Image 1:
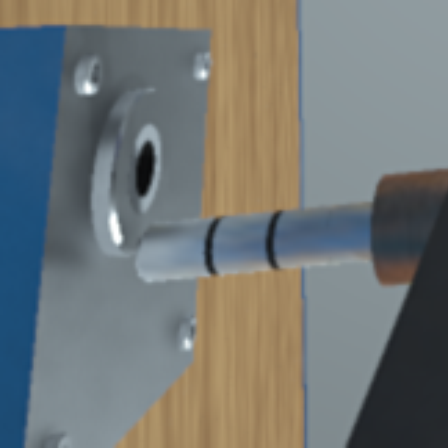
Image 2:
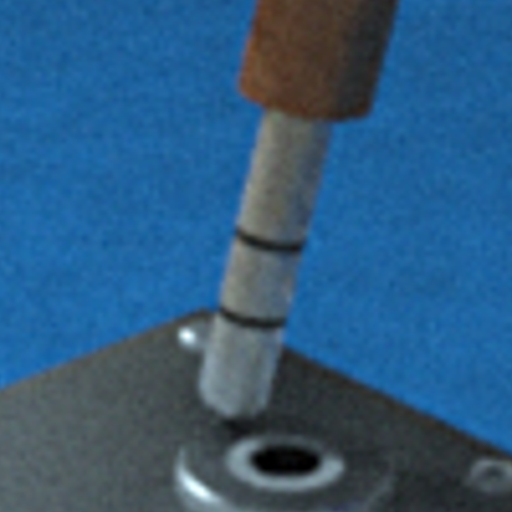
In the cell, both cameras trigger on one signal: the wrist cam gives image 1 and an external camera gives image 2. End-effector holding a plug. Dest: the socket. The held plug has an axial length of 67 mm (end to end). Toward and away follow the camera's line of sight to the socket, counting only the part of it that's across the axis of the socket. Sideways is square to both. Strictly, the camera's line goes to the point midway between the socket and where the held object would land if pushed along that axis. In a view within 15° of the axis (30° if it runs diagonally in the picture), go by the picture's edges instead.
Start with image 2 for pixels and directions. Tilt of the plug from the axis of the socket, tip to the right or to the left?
Left
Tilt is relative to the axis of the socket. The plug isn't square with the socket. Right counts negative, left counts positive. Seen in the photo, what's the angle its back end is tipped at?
-8.9°
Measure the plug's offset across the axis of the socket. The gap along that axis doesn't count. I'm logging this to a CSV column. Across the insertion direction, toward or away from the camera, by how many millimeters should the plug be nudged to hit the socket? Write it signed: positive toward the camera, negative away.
7.9
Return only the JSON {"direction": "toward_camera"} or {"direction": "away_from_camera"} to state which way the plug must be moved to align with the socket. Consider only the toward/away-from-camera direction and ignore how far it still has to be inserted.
{"direction": "toward_camera"}
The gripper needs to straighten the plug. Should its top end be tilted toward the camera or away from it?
toward
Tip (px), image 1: [145, 252]
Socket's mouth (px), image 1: [145, 168]
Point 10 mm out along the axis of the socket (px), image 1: [226, 162]
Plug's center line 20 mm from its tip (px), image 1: [305, 237]
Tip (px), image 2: [229, 405]
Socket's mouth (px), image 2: [284, 462]
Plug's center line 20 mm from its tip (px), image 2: [278, 203]
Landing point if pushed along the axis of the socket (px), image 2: [229, 418]
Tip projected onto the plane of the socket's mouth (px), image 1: [132, 253]
